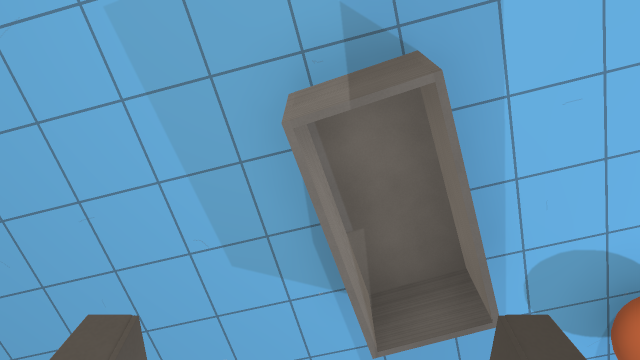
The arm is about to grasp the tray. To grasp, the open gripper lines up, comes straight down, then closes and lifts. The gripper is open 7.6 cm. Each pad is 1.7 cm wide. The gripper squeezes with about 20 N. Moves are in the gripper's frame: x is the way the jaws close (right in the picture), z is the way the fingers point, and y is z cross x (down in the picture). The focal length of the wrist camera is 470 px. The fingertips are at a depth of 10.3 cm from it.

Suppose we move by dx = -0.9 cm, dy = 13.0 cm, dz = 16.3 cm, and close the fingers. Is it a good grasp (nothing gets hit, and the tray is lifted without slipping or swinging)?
No.

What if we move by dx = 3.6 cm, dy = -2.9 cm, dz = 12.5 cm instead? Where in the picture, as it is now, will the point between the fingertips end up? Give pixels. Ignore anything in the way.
(400, 86)

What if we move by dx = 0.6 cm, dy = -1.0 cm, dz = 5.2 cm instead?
(338, 199)

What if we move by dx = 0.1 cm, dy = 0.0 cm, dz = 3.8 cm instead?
(320, 252)

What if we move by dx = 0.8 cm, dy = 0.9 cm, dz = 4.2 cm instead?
(343, 268)

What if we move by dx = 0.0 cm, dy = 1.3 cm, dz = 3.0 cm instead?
(318, 303)
